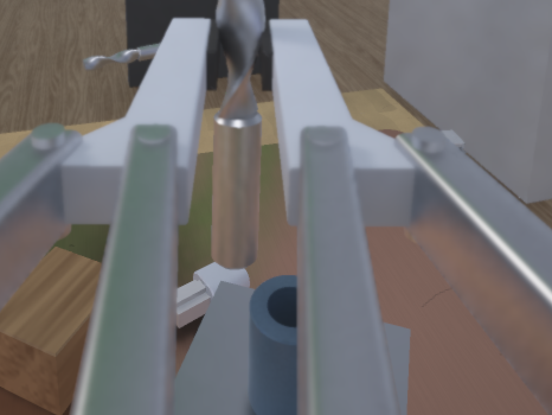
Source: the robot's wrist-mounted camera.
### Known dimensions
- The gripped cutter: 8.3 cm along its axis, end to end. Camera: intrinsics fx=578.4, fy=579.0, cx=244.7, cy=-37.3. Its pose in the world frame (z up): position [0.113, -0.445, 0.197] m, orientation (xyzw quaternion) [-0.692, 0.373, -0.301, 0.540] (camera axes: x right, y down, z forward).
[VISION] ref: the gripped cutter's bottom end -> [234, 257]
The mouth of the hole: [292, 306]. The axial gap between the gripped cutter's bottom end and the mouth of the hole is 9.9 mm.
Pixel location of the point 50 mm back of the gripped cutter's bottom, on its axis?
[239, 60]

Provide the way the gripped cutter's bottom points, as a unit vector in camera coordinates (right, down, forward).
[-0.03, 0.99, 0.13]

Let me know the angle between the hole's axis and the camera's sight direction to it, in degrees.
46 degrees

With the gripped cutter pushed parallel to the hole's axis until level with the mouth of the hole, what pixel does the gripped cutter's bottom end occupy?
[234, 291]

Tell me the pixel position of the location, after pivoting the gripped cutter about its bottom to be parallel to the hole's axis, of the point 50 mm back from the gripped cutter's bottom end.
[236, 68]

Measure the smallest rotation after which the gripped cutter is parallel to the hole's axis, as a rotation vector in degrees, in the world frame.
[3, -6, 0]

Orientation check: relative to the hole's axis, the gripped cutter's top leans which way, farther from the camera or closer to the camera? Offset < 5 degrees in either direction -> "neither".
Farther

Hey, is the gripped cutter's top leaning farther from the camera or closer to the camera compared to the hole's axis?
Farther

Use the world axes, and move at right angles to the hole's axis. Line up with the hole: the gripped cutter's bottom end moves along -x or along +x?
+x

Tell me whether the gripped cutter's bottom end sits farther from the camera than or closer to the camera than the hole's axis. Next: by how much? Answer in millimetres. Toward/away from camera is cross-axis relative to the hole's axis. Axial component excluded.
Farther, 3.6 mm

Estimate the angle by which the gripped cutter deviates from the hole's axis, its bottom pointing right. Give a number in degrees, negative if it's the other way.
0
